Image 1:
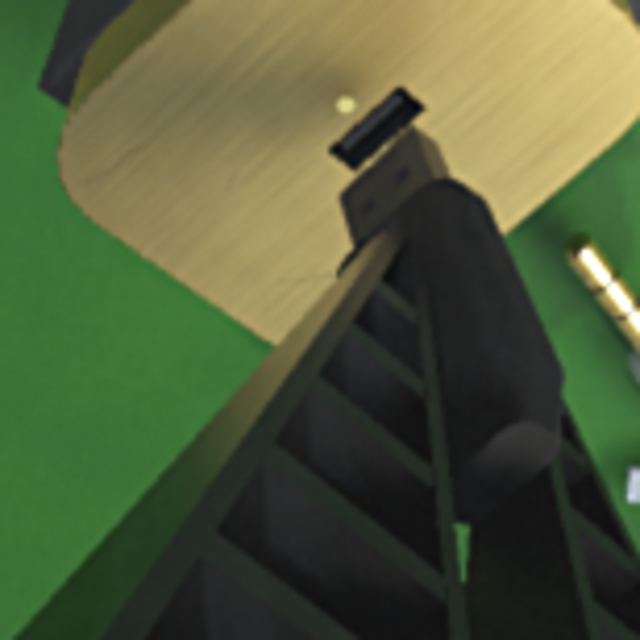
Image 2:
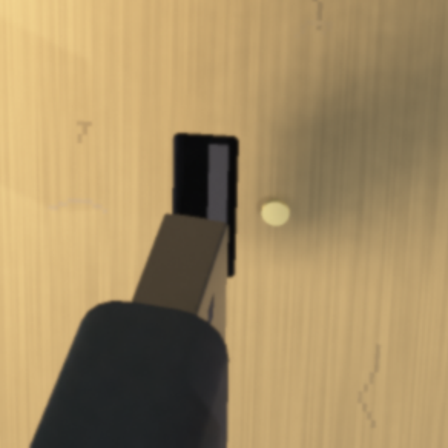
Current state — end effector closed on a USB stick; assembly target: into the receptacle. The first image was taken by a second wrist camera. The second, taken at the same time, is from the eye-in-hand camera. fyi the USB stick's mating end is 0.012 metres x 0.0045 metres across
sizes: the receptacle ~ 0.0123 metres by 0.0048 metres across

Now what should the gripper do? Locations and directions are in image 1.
Swing the USB stick's rear end 8.0° left and 4.0° closer to the camera, pivoting on its tip. Move the USB stick 0.6 mm left. Then slide it straight in.
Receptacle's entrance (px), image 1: (377, 129)
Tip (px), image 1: (387, 168)
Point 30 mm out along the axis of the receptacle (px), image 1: (398, 304)
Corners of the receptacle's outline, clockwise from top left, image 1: (326, 150), (400, 84), (428, 108), (354, 173)
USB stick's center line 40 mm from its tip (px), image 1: (492, 465)
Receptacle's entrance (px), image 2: (204, 206)
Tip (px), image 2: (195, 285)
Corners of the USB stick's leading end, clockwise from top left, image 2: (164, 210), (228, 220), (226, 357), (164, 346)
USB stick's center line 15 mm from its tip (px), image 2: (144, 435)
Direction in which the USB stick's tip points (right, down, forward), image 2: [0.26, -0.44, 0.86]
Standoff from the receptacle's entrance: 8.7 mm
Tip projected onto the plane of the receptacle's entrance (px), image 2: (204, 215)
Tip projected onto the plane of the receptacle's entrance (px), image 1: (382, 125)
